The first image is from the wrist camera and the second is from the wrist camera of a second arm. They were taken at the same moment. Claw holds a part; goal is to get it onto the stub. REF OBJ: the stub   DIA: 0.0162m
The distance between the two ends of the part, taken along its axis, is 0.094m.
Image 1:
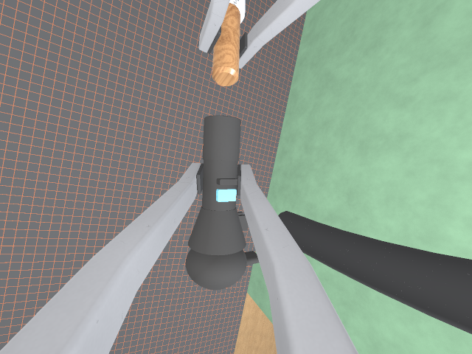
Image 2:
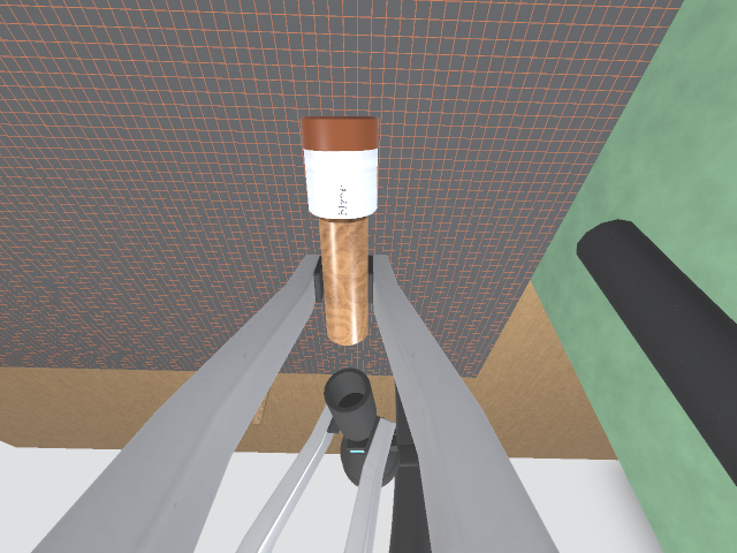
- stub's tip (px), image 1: [225, 79]
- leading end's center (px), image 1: [222, 119]
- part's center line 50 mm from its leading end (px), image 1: [218, 207]
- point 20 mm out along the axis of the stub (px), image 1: [223, 109]
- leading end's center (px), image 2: [347, 389]
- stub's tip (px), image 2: [347, 335]
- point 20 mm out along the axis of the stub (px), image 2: [349, 373]
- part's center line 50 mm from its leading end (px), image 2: [363, 434]
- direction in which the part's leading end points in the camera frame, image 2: [-0.13, -0.73, -0.67]
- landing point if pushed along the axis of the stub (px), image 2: [344, 338]
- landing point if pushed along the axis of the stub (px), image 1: [224, 77]
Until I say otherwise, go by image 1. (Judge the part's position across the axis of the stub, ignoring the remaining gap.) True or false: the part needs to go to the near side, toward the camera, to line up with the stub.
False
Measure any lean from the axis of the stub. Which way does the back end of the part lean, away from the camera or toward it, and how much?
Away from the camera, 17 degrees.
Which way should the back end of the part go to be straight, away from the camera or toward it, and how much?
Toward the camera, 17 degrees.
